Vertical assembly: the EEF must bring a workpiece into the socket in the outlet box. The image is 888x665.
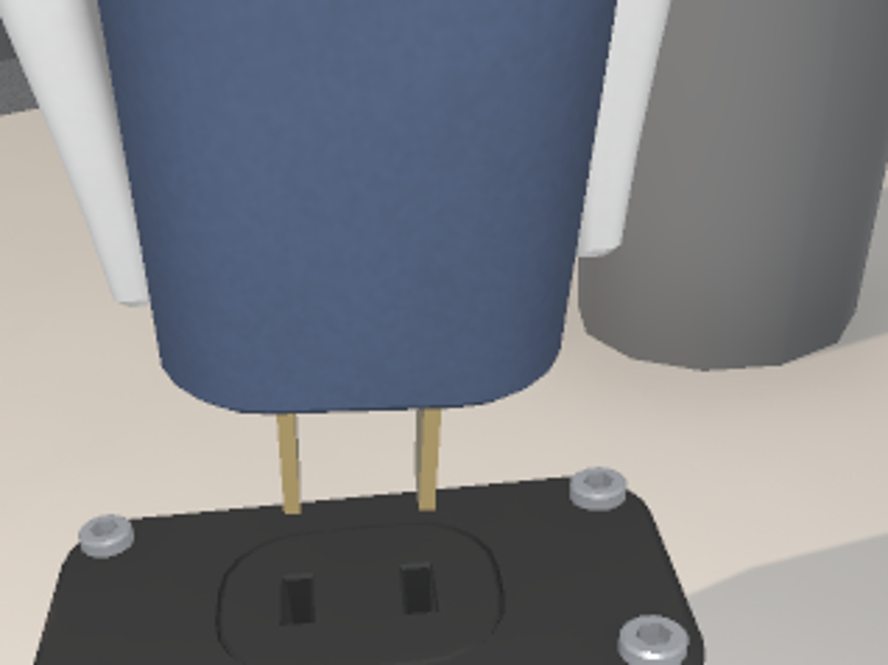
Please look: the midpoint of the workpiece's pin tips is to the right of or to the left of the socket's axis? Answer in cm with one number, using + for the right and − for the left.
0.11
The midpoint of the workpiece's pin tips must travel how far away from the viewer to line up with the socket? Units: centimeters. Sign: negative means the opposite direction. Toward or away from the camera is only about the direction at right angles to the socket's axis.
0.05
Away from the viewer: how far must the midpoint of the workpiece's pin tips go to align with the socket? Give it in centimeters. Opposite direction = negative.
0.05
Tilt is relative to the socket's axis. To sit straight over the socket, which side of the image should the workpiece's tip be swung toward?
Right
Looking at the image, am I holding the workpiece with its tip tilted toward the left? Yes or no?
Yes
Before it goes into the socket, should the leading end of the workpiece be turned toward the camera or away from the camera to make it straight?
toward
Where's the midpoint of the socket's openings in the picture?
(357, 592)
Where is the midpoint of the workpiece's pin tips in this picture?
(358, 492)
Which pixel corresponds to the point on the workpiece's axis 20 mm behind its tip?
(357, 307)
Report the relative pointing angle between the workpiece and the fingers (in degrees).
9
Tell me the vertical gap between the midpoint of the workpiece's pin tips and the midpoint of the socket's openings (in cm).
1.26
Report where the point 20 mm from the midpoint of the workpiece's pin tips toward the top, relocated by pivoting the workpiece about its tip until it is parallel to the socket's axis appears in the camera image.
(337, 291)
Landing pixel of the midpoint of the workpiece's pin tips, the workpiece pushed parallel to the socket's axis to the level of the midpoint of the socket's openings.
(369, 594)
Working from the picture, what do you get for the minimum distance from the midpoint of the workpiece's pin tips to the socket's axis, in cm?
0.12
